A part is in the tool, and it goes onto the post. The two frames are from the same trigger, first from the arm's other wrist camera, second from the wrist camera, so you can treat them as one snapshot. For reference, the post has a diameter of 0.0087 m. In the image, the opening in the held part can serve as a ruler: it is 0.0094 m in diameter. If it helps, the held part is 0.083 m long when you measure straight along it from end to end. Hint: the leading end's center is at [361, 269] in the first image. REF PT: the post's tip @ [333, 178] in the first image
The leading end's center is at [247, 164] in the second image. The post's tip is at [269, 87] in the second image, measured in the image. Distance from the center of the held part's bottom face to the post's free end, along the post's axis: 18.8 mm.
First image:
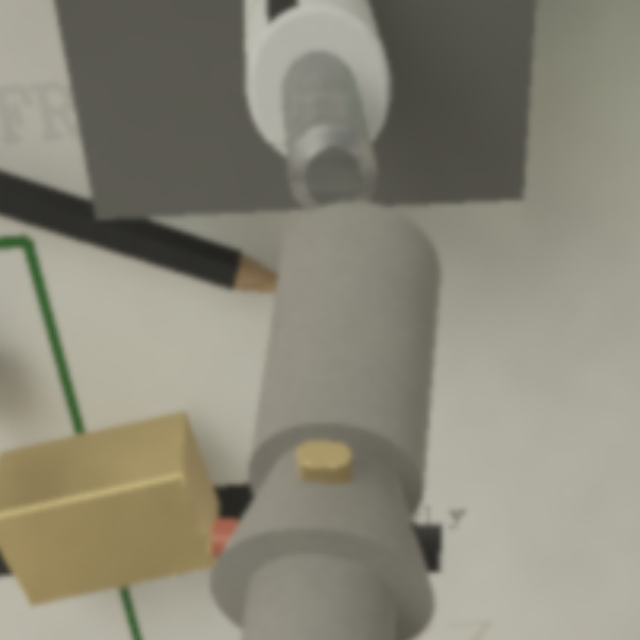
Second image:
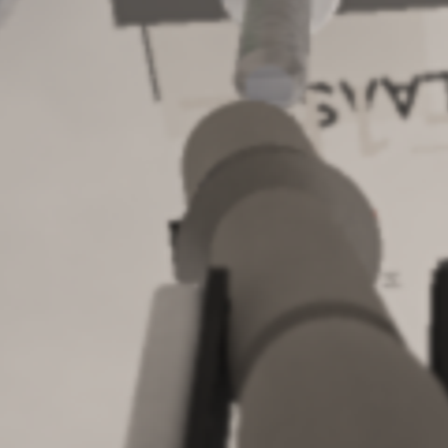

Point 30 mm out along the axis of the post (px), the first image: [355, 315]
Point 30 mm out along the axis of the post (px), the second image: [254, 234]
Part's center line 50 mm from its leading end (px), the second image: [301, 316]
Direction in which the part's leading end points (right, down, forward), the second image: [-0.13, -0.15, 0.98]
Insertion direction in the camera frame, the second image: [0.01, -0.48, 0.88]
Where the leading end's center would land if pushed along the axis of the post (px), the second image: [258, 79]
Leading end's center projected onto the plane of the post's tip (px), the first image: [346, 189]
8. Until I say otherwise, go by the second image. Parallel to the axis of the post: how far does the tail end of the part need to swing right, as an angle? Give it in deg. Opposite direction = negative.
-6
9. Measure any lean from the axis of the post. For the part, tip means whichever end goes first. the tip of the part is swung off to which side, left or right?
left
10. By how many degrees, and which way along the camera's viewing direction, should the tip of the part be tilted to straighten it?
20° toward the camera
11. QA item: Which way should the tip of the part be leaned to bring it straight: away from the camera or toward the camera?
The tip should be leaned 20° toward the camera.
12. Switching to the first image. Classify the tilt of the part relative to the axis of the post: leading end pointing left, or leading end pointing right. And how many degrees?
Right, 12°
